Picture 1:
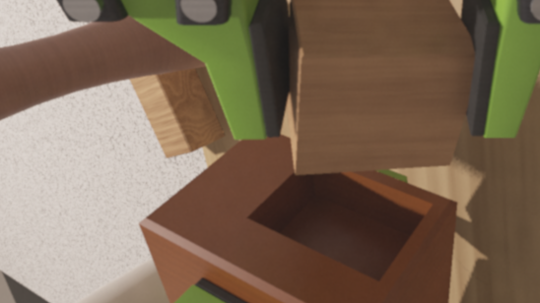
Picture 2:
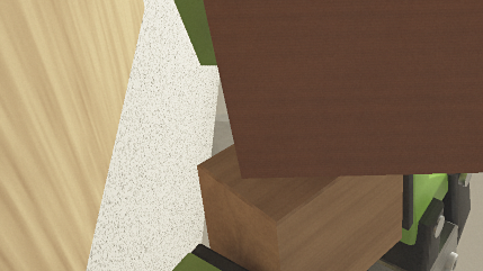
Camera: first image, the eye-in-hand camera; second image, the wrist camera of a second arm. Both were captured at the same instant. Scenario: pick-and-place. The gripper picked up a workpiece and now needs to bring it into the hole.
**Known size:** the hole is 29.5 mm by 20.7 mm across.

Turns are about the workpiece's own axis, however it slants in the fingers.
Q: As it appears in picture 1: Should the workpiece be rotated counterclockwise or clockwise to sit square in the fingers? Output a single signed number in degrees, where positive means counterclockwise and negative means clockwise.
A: -11
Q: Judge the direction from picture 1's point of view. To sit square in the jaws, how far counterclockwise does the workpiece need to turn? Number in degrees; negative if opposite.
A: -11
